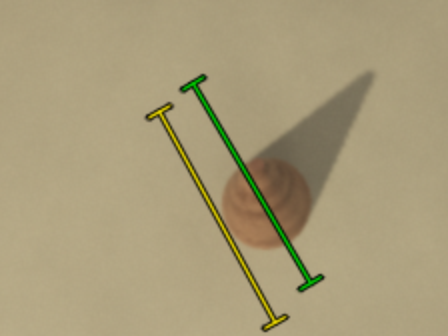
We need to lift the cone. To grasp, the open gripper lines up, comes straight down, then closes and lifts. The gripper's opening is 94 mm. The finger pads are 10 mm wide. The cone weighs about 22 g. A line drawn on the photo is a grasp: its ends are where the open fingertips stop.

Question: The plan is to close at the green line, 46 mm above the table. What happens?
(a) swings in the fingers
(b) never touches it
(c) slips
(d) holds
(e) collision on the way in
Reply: d
